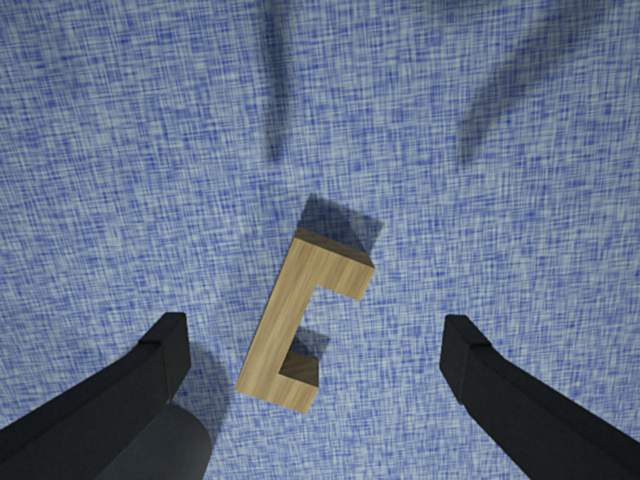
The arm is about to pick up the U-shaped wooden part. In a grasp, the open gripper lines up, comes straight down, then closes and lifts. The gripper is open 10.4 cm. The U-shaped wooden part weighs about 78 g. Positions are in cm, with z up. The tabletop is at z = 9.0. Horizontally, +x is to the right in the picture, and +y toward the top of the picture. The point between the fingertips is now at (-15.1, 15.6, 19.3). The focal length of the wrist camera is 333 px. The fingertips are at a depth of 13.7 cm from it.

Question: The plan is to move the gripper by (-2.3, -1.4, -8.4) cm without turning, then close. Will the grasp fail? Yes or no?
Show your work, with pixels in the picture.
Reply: Open fingertips: (203, 289) and (359, 290)
Their height above the table: 1.9 cm
Way in: a finger hits the U-shaped wooden part at (370, 279).
Answer: Yes

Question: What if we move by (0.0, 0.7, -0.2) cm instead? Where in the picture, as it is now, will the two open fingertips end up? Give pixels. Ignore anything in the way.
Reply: (189, 322) and (441, 324)

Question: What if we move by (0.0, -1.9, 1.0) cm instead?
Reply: (184, 396) and (446, 397)

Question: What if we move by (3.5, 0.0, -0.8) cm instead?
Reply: (277, 329) and (514, 331)

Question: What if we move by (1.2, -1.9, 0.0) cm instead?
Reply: (221, 378) and (464, 380)

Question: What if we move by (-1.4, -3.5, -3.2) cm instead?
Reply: (192, 365) and (388, 366)

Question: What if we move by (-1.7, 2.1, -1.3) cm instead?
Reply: (156, 280) and (397, 282)

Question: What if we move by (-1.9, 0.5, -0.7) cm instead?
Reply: (150, 321) and (393, 323)
